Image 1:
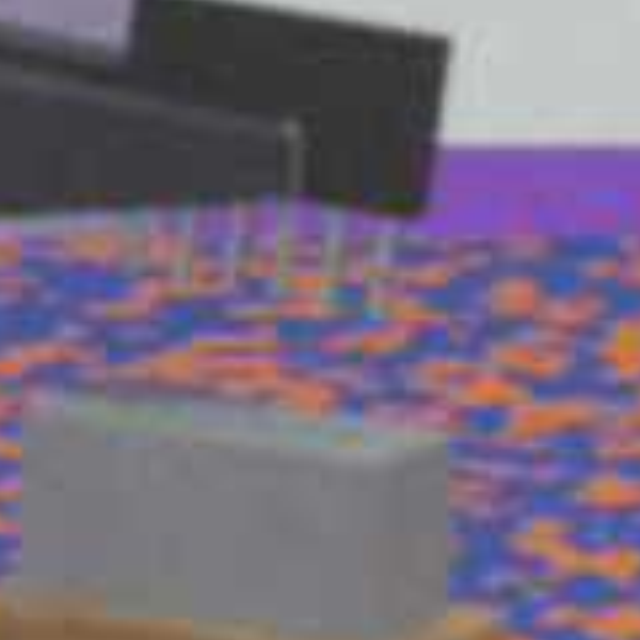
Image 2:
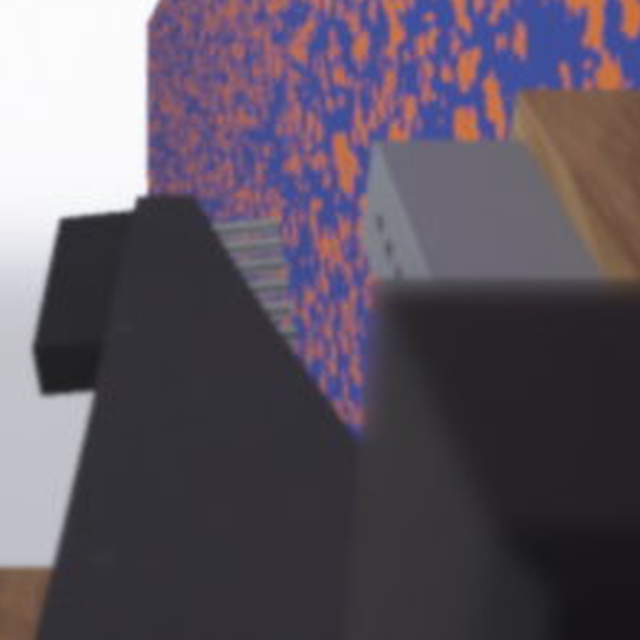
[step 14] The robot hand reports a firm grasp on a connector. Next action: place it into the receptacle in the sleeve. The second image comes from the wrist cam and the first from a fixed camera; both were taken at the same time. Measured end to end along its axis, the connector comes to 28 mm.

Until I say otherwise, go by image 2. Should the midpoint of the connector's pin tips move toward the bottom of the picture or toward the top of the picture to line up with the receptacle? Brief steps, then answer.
Leading end at (287, 274), receptacle at (403, 292)
Gap along the axis ≈ 13.3 mm
Pushed straight in, it lands at (399, 274)
Its miss has a component of 17.9 px toward the top of the picture
Scale that way ≈ 8.8 px/mm
Offset = 17.9 / 8.8 = 2.0 mm
Final answer: down
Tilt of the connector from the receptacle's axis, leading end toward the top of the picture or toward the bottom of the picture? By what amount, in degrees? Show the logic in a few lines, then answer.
Leading end at (287, 274)
20 mm back along its center line: (119, 291)
If it were straight, that would be at (117, 274)
The difference has a component of 16.8 px toward the bottom of the picture
At about 8.66 px/mm, that's 16.8 / 8.66 = 1.9 mm
Its rear end leans asin(1.9 / 20) = 5° that way, so its leading end points toward the top of the picture
Final answer: up, 5°
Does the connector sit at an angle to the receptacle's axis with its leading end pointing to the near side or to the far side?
near side
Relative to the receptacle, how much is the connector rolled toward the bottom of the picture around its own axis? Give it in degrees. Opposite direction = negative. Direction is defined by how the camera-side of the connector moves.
-10
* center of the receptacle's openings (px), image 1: (237, 418)
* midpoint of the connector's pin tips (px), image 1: (253, 293)
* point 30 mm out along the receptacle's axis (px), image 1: (240, 124)
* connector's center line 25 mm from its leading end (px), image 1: (289, 44)
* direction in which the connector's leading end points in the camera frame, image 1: [-0.16, 0.98, 0.12]
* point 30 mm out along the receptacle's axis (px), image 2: (145, 292)
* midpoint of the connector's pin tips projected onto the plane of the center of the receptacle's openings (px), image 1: (251, 423)
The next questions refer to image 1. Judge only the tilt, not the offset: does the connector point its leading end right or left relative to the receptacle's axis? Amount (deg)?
left, 8°
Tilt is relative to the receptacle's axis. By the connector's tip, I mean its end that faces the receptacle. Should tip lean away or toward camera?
away
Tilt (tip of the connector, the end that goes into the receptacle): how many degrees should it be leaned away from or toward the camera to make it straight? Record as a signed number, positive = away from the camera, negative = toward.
7°
